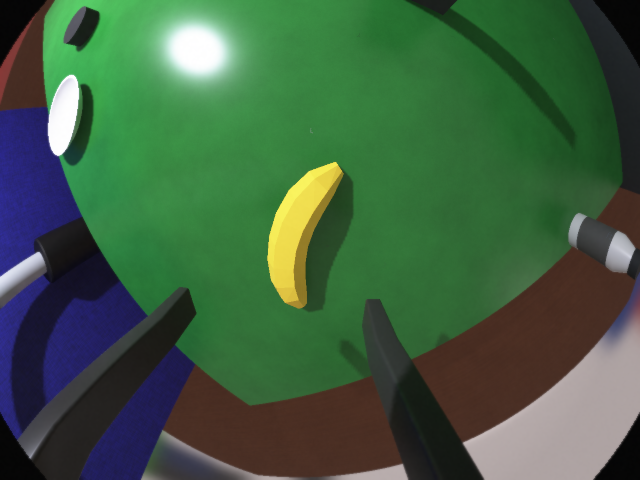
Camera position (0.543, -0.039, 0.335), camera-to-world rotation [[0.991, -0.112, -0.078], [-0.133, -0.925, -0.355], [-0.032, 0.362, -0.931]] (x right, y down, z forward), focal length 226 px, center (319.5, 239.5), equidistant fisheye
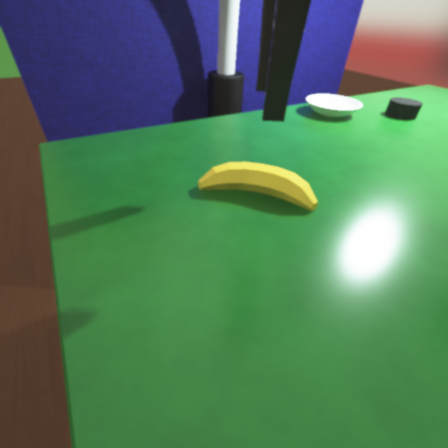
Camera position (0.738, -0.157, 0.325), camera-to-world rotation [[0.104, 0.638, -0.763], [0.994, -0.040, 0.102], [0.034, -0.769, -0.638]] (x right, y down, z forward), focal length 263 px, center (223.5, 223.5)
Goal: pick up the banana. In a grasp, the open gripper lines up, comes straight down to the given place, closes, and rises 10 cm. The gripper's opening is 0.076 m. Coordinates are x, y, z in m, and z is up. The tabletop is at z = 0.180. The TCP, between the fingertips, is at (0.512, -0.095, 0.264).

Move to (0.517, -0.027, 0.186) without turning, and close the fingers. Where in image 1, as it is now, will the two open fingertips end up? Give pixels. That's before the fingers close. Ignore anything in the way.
(232, 146) and (344, 143)

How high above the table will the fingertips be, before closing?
0.006 m

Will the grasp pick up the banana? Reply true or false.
false

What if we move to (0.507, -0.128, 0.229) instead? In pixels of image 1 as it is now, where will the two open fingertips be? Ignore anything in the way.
(230, 311) and (349, 319)

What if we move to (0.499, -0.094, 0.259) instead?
(175, 293) and (329, 307)

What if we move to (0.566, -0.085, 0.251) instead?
(305, 259) and (466, 260)

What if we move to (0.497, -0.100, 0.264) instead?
(173, 309) and (327, 325)

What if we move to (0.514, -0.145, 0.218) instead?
(252, 320) and (359, 325)

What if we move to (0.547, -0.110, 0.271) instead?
(266, 338) and (440, 336)

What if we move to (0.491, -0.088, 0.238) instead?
(181, 266) and (312, 273)

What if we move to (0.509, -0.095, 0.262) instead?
(189, 299) and (355, 311)
